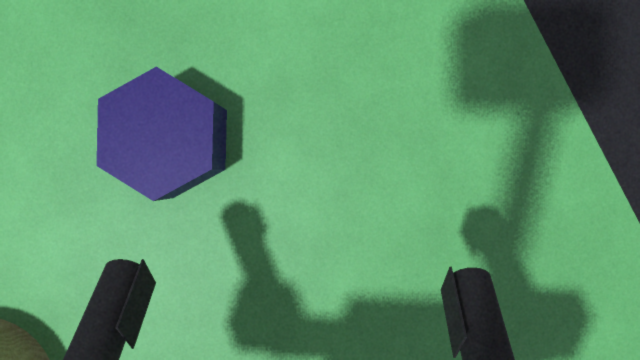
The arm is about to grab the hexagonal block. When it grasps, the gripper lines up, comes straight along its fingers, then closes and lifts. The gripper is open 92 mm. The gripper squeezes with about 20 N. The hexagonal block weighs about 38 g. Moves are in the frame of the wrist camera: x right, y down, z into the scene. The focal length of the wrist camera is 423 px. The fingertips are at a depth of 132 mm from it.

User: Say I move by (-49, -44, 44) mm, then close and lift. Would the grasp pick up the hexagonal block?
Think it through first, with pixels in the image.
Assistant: Open fingertips: (76, 144) and (295, 147)
Their height above the table: 16 mm
Way in: clear.
The fingers overlap it by 15 mm from their tips.
Width at the pads: 47 mm
Once gripped, the pads press on it head-on.
Weight: about 38 g
Center of mass: (165, 136)
The pads can hold that.
Answer: Yes
